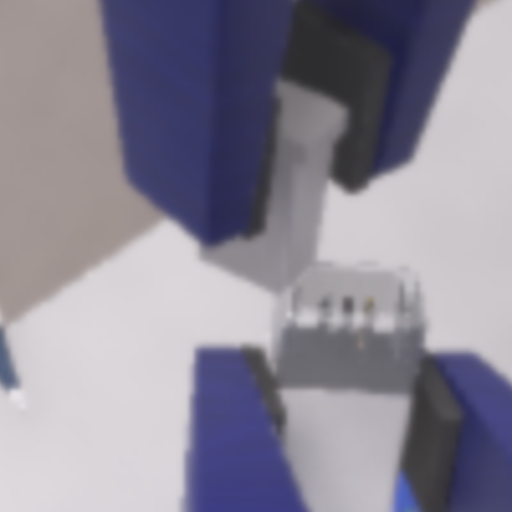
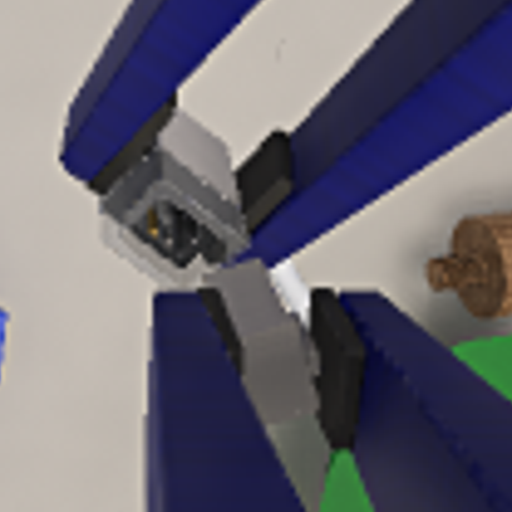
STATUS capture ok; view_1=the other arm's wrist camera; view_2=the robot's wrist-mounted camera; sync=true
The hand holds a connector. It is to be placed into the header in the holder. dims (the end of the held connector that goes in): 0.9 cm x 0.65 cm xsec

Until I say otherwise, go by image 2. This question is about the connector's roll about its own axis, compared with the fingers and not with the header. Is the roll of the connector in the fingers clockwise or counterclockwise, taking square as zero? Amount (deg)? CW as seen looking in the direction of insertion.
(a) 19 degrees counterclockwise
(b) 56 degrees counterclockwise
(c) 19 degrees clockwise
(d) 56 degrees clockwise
a
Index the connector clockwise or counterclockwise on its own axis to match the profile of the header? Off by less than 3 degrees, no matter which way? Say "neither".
Counterclockwise
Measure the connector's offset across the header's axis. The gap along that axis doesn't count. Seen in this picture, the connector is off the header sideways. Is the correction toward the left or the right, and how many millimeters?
Toward the left, 6 mm
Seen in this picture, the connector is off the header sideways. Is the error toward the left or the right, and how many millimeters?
Toward the right, 6 mm
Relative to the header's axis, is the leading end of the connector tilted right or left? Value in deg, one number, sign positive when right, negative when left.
-6
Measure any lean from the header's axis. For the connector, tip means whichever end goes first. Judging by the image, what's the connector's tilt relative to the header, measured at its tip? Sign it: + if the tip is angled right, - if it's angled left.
-6°
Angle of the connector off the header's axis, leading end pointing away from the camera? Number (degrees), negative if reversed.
4
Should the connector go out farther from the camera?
No
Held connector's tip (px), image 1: [255, 261]
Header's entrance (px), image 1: [351, 290]
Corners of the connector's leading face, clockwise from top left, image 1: [194, 259], [233, 224], [318, 262], [279, 299]
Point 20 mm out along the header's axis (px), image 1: [383, 91]
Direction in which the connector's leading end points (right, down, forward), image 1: [0.03, 0.75, 0.66]
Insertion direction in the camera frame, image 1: [0.00, 0.82, 0.57]
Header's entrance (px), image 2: [174, 243]
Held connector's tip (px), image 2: [240, 301]
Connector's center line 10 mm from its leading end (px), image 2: [259, 344]
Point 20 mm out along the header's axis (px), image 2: [187, 344]
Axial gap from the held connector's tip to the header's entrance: 3 mm
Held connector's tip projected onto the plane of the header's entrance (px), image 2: [238, 288]
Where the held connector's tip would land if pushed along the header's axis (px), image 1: [252, 285]
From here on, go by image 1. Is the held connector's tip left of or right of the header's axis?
Left
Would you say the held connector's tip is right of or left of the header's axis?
Left
